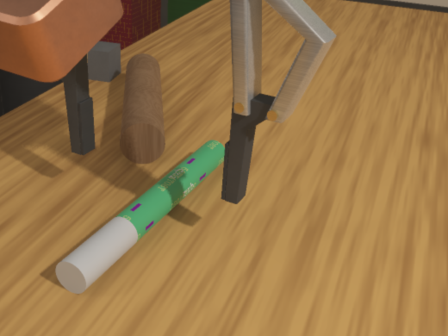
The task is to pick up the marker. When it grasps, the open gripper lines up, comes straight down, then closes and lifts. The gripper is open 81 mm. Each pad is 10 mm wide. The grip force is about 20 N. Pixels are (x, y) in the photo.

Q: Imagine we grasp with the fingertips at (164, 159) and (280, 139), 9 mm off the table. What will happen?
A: A finger catches its edge, and pushes it aside.
